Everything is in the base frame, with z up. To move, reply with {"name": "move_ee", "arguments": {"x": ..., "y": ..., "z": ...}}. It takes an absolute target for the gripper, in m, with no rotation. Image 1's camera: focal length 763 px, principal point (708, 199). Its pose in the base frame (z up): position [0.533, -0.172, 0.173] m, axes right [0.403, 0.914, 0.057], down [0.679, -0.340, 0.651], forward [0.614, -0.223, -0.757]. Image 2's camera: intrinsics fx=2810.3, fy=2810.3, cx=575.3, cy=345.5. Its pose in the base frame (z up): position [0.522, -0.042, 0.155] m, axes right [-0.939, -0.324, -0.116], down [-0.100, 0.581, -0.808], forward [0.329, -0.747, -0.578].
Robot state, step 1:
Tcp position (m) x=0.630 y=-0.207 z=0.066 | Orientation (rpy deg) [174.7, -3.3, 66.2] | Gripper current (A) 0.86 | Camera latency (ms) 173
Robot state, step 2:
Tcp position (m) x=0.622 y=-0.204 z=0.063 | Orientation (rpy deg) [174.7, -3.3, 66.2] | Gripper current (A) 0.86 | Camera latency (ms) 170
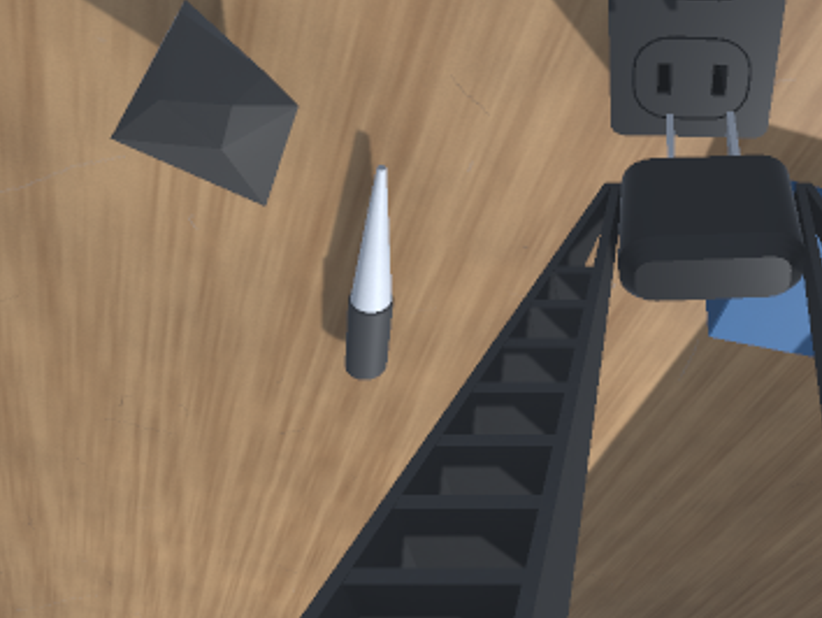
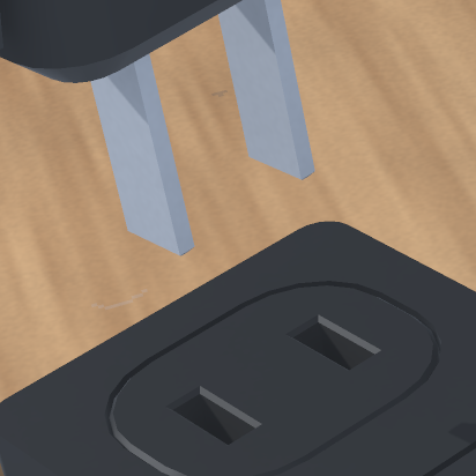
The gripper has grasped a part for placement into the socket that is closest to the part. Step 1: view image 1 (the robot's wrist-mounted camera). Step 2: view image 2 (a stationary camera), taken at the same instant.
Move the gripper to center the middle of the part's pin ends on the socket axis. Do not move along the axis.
{"name": "move_ee", "arguments": {"x": 0.621, "y": -0.205, "z": 0.063}}
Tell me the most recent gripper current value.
0.86 A
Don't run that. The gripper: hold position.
{"name": "move_ee", "arguments": {"x": 0.622, "y": -0.204, "z": 0.063}}
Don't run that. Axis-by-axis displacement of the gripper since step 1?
x=-0.008 y=0.003 z=-0.003
